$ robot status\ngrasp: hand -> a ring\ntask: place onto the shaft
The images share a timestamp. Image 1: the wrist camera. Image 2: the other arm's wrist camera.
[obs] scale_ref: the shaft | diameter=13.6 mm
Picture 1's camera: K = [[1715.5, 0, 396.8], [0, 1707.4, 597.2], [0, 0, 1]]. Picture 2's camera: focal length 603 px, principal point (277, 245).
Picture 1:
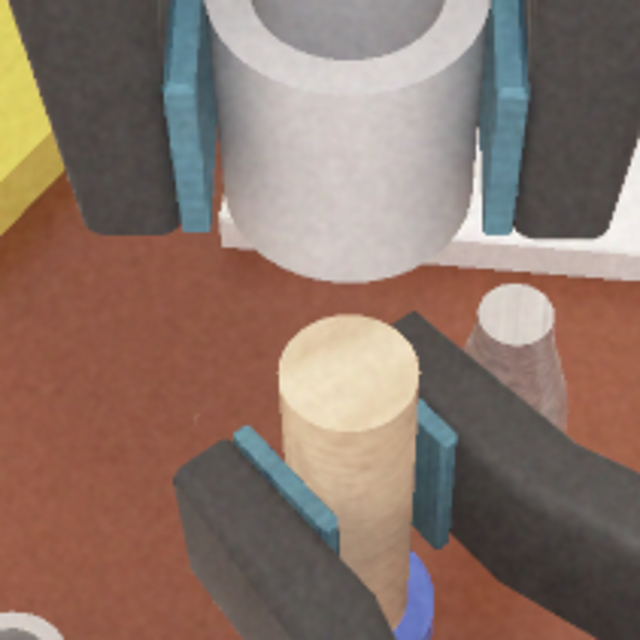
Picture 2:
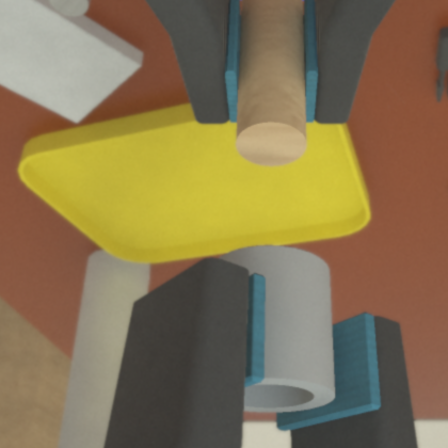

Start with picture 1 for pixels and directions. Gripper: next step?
It's lined up and straight, so push it straight on.
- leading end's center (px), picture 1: (348, 185)
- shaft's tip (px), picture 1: (348, 372)
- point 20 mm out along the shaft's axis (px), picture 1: (347, 240)
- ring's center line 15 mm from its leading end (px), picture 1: (348, 50)
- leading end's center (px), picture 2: (269, 272)
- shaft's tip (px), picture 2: (271, 145)
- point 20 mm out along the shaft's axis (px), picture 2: (270, 236)
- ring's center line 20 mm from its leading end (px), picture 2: (268, 389)
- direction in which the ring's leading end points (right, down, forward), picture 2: [0.00, -0.88, 0.48]
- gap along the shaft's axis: 27 mm
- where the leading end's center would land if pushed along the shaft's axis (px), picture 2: (270, 144)
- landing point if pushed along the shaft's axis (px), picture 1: (350, 372)
